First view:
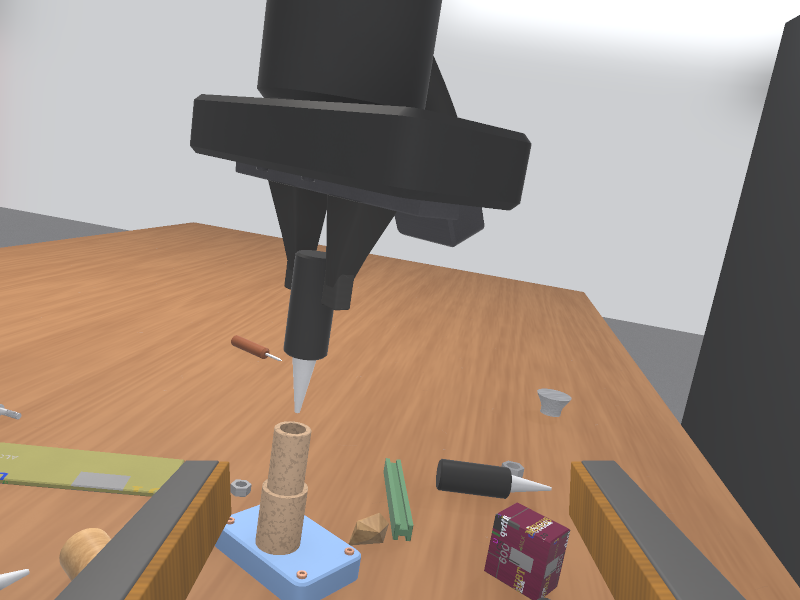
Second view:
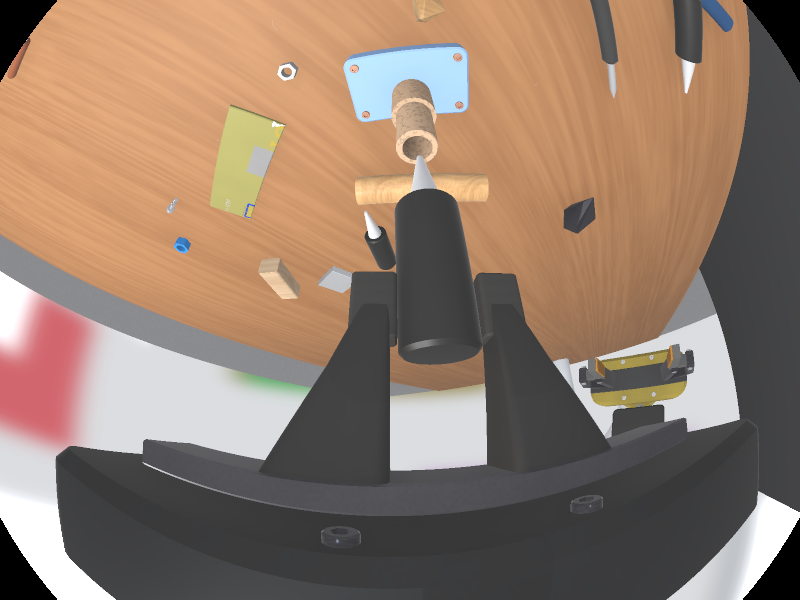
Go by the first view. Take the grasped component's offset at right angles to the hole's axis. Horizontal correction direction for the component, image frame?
left
